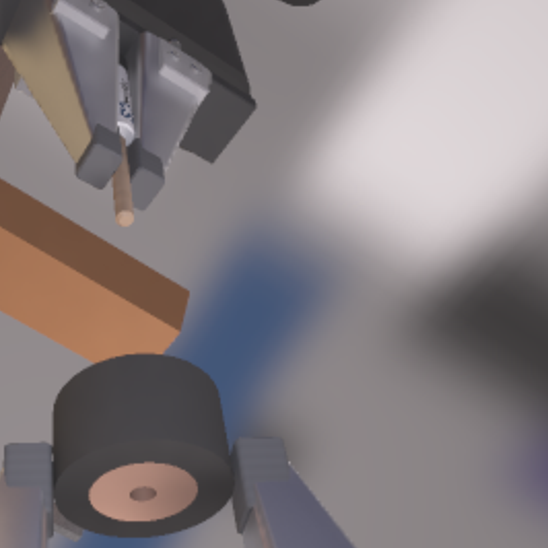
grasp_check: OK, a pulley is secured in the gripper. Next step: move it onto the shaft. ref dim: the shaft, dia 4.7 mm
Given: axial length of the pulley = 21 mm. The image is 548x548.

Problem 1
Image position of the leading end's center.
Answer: (135, 409)

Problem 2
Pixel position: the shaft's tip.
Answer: (125, 220)

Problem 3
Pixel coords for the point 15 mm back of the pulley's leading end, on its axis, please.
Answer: (140, 468)

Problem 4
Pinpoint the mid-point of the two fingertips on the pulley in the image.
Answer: (141, 455)

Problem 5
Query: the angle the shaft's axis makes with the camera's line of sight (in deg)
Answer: 36.1

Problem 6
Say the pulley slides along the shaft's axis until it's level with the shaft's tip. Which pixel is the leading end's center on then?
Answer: (118, 220)

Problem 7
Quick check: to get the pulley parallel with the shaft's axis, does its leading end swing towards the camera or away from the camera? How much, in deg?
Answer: 0.0 degrees
